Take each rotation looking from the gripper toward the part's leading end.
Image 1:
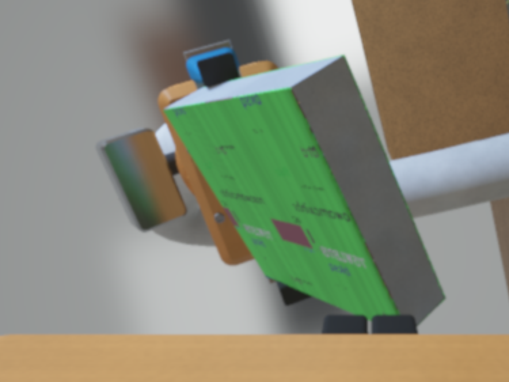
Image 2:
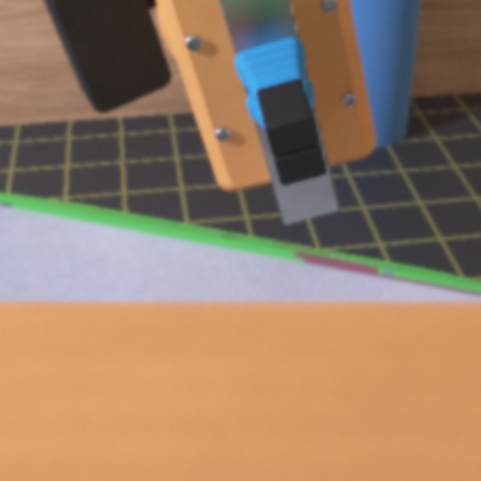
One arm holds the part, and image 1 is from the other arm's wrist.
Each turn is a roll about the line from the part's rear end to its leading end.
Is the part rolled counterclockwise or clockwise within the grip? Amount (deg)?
clockwise, 11 degrees
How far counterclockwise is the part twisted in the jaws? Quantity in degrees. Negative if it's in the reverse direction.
-11
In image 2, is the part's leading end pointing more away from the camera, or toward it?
away
